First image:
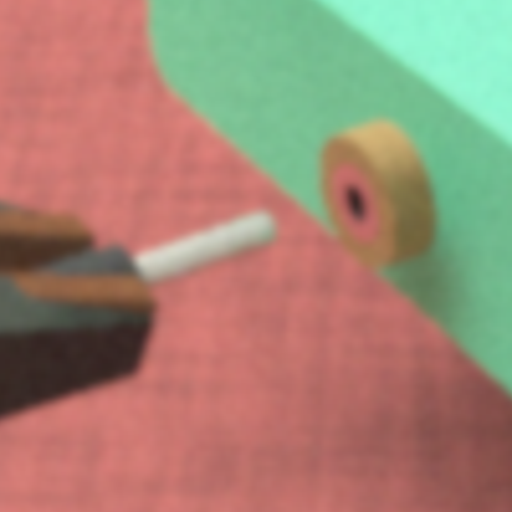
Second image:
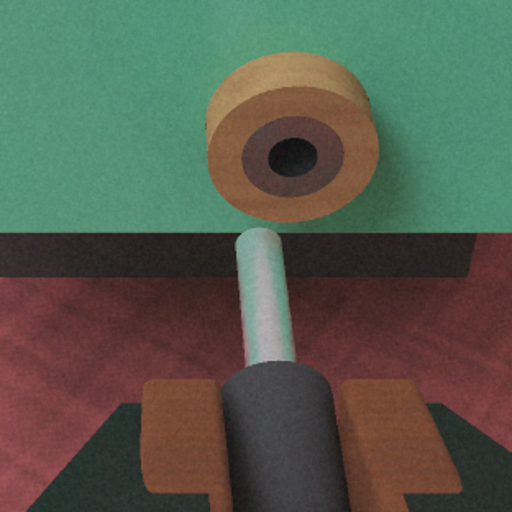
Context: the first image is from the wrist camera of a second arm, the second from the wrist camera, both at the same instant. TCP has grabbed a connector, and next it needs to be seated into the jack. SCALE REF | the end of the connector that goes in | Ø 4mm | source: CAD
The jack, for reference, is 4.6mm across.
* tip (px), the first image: [270, 228]
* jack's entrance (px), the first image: [356, 203]
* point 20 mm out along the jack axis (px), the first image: [200, 258]
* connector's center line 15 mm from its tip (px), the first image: [153, 271]
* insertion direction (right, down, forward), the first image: [0.85, -0.34, 0.41]
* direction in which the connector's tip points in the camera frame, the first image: [0.84, -0.35, 0.42]
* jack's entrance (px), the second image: [292, 157]
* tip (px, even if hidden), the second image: [257, 240]
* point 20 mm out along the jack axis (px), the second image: [314, 311]
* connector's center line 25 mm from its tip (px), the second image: [283, 476]
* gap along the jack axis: 0.0091 m
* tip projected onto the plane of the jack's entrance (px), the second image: [251, 175]
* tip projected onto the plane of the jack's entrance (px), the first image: [338, 204]

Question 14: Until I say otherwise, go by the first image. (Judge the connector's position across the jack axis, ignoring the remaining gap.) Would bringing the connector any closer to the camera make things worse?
No

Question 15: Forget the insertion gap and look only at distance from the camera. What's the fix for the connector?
Move it toward the camera.

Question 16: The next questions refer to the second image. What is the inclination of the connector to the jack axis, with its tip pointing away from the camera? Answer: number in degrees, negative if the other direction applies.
0
